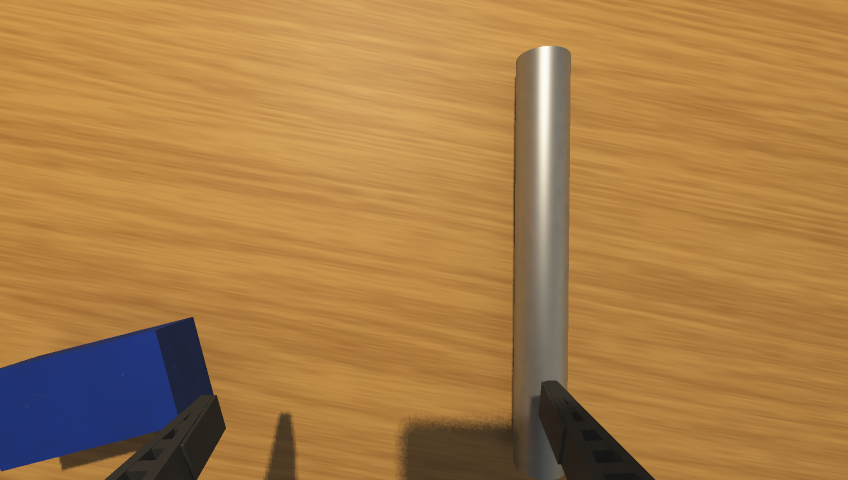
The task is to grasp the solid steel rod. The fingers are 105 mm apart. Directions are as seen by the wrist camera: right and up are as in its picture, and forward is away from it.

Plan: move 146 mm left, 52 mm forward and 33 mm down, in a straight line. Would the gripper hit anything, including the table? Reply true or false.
true

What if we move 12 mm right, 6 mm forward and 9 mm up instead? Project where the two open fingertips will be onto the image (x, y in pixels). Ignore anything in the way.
(264, 378) and (568, 366)

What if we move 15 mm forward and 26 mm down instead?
(243, 462) and (527, 449)

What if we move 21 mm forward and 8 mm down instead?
(251, 408) and (523, 396)

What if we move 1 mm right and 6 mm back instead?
(214, 420) and (548, 406)

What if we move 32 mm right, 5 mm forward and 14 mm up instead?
(322, 363) and (626, 351)

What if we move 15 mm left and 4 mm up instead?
(175, 399) and (493, 386)
